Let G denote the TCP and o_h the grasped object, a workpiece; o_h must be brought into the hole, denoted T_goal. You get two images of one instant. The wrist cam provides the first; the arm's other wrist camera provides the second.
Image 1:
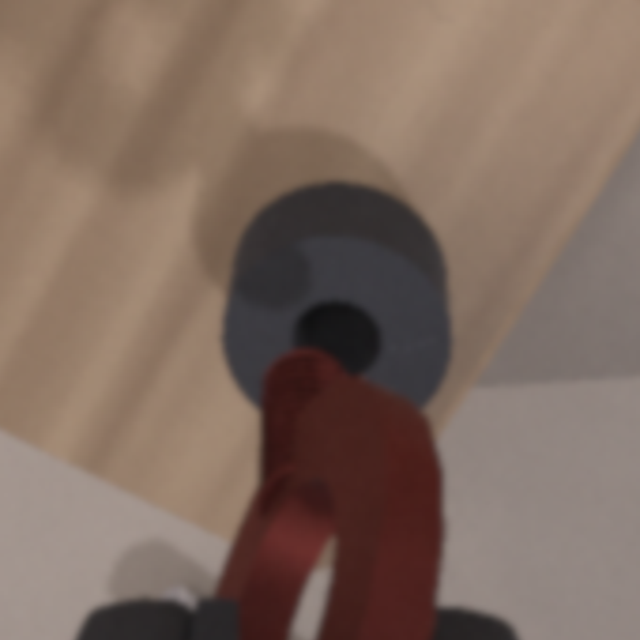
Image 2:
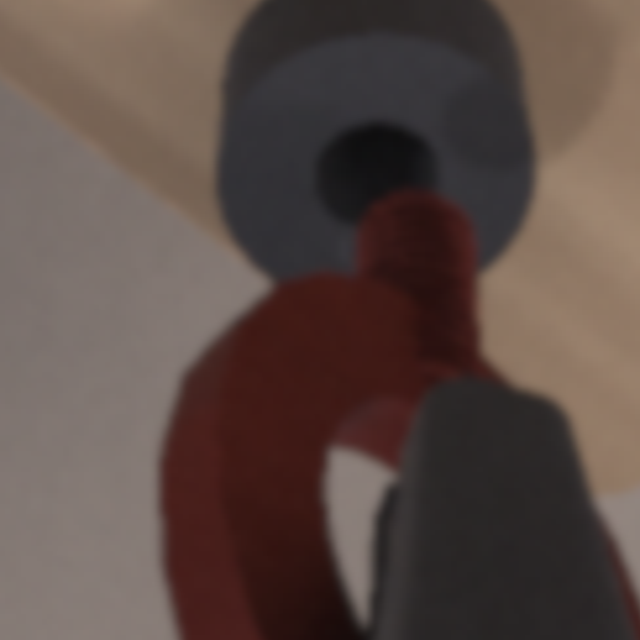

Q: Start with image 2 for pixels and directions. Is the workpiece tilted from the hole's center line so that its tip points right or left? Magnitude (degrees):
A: 2° right
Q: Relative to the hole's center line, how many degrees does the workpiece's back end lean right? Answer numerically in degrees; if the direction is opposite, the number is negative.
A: -2
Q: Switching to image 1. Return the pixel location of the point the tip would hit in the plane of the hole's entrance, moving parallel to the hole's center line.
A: (309, 324)
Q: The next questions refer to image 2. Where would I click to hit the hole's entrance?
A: (376, 176)
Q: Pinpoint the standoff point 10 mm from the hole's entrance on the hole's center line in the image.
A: (382, 317)
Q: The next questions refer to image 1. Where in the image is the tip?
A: (304, 384)
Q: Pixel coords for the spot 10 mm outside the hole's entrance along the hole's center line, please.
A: (331, 437)
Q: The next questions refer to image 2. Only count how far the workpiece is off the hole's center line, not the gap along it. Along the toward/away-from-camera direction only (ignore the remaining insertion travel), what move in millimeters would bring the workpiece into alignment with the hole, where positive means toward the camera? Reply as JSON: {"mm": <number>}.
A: {"mm": -1.4}
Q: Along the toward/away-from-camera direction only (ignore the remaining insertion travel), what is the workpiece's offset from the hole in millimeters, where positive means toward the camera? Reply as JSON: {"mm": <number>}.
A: {"mm": 1.4}
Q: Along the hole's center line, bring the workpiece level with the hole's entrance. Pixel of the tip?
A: (410, 150)
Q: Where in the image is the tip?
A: (416, 237)
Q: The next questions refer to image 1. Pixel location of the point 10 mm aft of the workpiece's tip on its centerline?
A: (304, 496)
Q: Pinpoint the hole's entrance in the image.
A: (336, 340)
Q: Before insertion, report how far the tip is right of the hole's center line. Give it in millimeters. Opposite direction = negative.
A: -2.0
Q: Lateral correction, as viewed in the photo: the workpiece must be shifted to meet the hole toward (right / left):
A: Right
